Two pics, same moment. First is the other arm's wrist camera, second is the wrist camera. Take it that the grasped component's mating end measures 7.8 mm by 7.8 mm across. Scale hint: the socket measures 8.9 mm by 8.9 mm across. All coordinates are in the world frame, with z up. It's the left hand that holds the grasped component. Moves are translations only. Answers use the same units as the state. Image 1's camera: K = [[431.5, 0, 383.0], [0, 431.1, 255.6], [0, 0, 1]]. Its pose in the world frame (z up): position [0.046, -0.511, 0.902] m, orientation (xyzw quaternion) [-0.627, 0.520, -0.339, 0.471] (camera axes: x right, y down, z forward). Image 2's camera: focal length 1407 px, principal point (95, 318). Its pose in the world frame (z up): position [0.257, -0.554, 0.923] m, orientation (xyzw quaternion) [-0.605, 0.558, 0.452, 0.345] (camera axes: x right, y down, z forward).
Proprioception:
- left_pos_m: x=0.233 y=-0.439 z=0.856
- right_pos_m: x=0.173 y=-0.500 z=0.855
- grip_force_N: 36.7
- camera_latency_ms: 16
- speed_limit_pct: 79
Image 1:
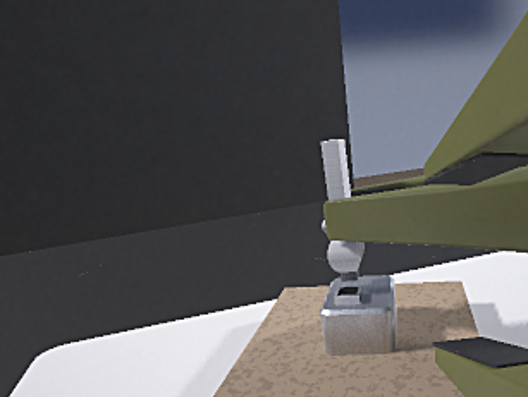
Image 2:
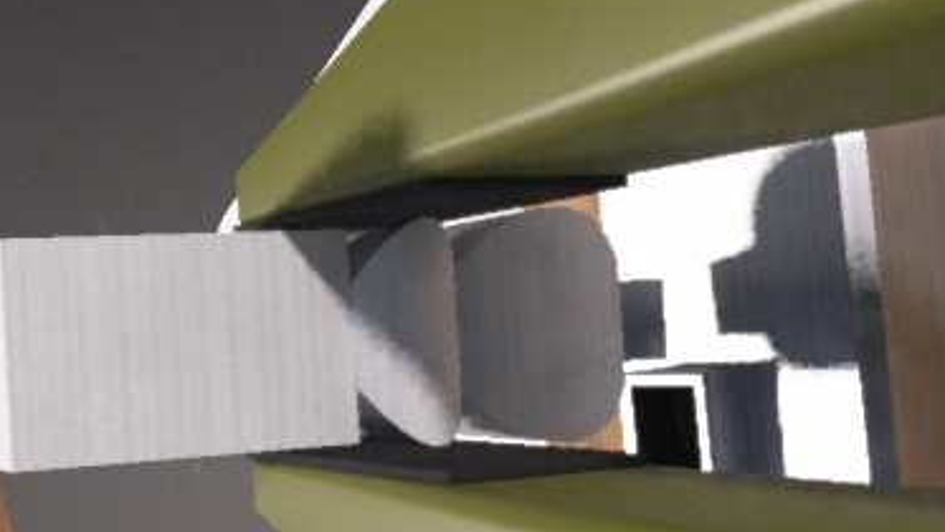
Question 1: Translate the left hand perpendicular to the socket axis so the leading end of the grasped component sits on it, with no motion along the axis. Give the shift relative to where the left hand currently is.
x=-0.011 y=-0.002 z=0.000
